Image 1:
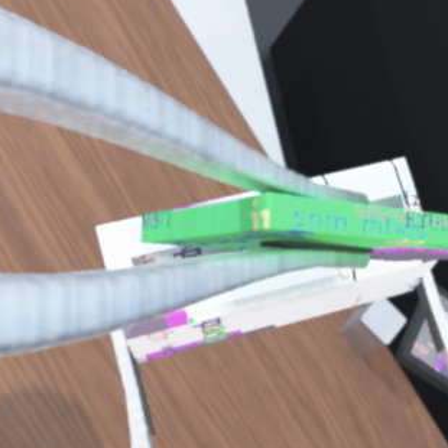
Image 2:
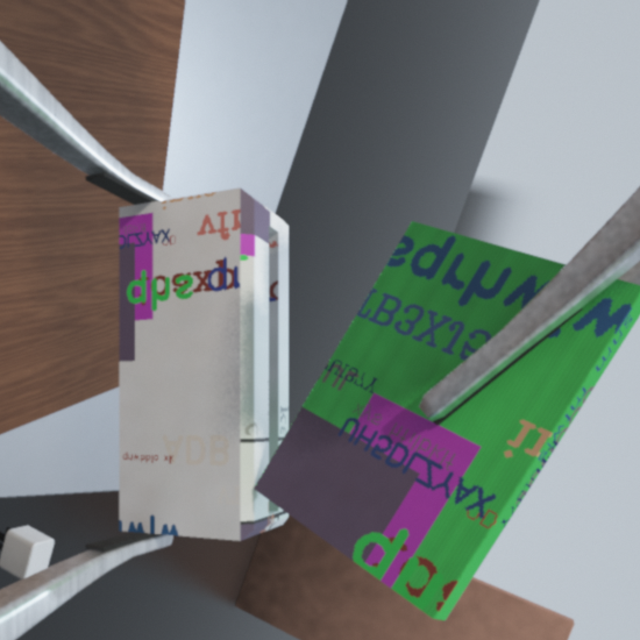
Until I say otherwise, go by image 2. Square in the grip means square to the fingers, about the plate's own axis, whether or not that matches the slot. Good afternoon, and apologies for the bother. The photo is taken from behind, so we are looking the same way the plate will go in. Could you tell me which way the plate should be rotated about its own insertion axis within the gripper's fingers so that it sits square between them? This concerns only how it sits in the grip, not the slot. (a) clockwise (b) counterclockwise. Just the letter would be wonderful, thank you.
b
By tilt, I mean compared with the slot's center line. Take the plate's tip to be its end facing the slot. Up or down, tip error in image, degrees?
Up 23°
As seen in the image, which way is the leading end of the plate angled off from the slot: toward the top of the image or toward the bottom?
top
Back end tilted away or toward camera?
toward
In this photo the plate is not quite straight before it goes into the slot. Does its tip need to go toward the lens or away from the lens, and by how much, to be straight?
Toward the lens, 23°
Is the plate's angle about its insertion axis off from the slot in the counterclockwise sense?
No.
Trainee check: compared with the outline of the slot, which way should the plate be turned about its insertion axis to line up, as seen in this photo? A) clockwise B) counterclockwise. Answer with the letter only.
B
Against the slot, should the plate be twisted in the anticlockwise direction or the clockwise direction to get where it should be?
anticlockwise
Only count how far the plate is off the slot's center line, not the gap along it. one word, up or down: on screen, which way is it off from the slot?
up
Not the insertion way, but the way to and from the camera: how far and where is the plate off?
5.7 mm too close to the camera
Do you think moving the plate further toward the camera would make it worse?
Yes
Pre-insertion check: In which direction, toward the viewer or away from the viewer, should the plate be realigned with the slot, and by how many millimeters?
Away from the viewer, 5.7 mm
